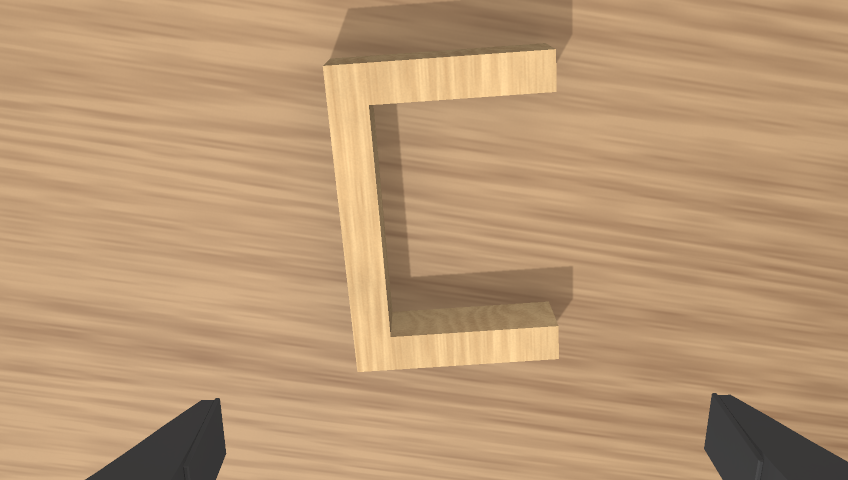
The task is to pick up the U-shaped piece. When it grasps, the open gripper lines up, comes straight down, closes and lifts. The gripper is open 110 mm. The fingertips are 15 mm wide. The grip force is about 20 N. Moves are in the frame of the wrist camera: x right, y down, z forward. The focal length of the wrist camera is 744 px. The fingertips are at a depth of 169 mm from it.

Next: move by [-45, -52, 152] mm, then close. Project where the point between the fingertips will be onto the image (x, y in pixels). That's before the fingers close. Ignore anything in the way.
[342, 216]

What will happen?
It's held firmly, and lifts cleanly.

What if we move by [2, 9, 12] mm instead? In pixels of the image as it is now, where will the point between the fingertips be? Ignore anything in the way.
[471, 447]
